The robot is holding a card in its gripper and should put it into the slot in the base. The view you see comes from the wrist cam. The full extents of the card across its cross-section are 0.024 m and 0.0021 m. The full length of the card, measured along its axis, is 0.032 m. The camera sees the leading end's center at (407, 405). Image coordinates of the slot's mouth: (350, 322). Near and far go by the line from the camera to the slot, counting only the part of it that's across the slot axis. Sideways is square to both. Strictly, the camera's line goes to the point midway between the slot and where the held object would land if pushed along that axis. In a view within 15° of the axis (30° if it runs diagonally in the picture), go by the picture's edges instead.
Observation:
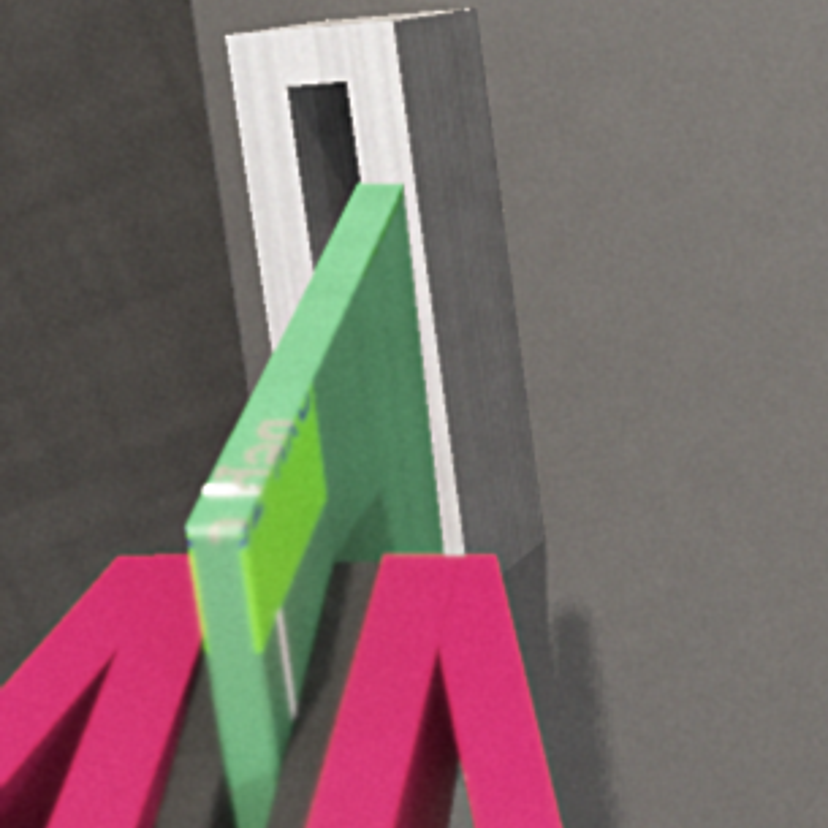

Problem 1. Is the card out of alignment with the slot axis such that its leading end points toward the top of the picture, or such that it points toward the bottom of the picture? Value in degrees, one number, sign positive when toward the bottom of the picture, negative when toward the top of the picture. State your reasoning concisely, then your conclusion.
Leading end at (407, 405)
30 mm back along its center line: (266, 763)
If it were straight, that would be at (145, 553)
The difference has a component of 245.4 px toward the bottom of the picture
At about 25.61 px/mm, that's 245.4 / 25.61 = 9.6 mm
Its back end leans asin(9.6 / 30) = 19° that way, so its leading end points toward the top of the picture
Answer: -19
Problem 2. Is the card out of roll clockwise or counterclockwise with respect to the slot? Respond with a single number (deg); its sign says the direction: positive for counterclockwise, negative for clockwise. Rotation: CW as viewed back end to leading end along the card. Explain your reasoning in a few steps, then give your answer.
Across its leading end, its midline runs from (386, 405) to (429, 405)
Matched to the slot, that would run from (386, 407) to (428, 403)
So it's rolled about 7° clockwise
Answer: -7
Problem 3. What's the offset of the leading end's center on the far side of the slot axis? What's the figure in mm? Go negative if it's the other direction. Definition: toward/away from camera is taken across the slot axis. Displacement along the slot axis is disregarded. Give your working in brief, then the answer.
Leading end at (407, 405), slot at (350, 322)
Gap along the axis ≈ 9.7 mm
Pushed straight in, it lands at (470, 370)
Its miss has a component of 82.7 px to the near side
Scale that way ≈ 18.01 px/mm
Offset = 82.7 / 18.01 = 4.6 mm
Answer: -4.6
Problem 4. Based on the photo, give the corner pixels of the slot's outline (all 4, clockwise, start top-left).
(286, 86), (347, 80), (412, 552), (353, 556)
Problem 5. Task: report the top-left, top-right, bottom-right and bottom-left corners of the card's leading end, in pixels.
(359, 181), (404, 181), (451, 611), (410, 611)
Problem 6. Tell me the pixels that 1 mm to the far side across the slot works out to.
17.9
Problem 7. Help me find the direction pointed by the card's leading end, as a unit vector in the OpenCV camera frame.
[-0.03, -0.48, 0.88]
